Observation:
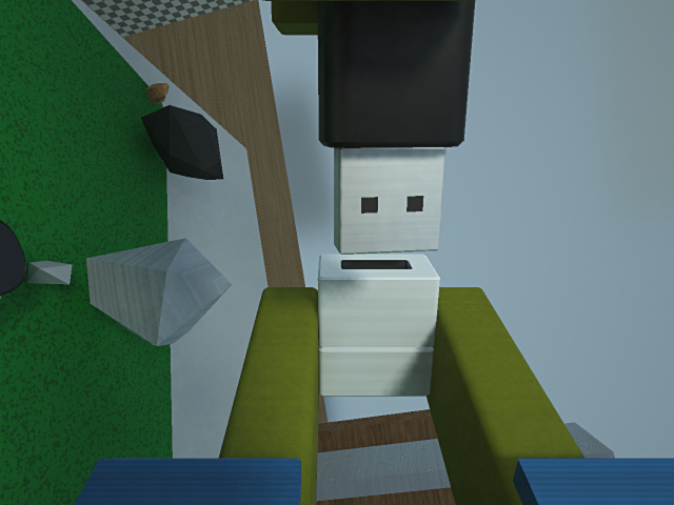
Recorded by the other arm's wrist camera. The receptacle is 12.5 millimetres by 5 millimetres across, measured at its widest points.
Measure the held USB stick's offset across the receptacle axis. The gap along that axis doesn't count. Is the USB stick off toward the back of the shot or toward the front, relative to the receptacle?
Toward the front
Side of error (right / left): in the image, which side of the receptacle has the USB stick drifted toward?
Right
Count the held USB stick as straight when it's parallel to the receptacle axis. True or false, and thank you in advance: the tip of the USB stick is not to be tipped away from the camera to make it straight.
False
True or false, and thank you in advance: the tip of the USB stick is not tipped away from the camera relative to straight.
True
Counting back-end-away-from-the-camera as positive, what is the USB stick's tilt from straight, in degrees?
3 degrees
